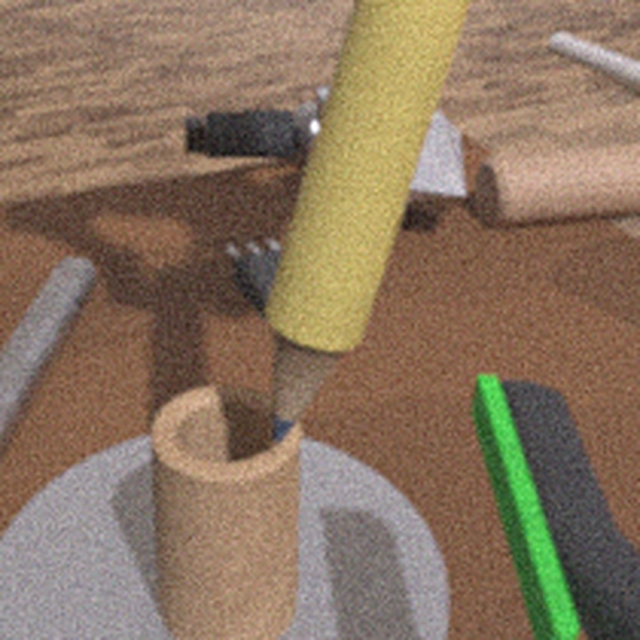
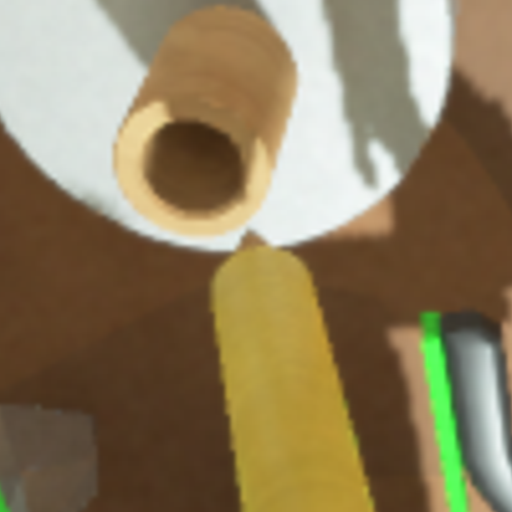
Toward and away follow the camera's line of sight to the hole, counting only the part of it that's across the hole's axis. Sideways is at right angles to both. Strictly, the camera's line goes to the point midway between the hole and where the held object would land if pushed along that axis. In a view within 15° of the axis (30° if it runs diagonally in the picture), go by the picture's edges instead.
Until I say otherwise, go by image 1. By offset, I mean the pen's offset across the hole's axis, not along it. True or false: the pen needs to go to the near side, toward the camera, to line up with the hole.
False

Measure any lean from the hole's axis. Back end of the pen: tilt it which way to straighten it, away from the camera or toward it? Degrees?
Toward the camera, 2°

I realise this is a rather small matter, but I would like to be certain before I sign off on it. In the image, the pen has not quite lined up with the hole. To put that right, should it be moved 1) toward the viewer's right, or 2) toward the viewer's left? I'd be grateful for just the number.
2

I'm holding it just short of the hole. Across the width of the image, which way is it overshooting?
To the right.

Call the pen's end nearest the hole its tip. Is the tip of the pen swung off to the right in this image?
No.
